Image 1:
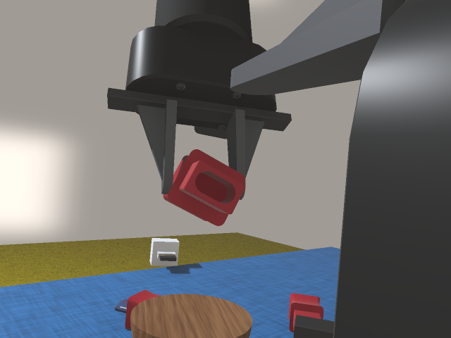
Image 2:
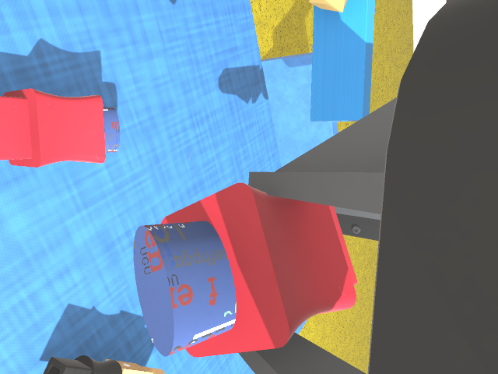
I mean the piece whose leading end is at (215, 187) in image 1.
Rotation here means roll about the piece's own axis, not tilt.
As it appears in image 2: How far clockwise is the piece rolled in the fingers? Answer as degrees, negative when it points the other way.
-24
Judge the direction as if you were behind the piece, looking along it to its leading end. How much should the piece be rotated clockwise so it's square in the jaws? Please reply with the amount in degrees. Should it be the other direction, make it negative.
24
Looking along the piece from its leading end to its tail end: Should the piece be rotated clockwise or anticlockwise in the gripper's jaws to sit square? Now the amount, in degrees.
24° anticlockwise
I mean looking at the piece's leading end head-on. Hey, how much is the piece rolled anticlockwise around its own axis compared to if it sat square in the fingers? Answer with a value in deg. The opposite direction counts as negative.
-24
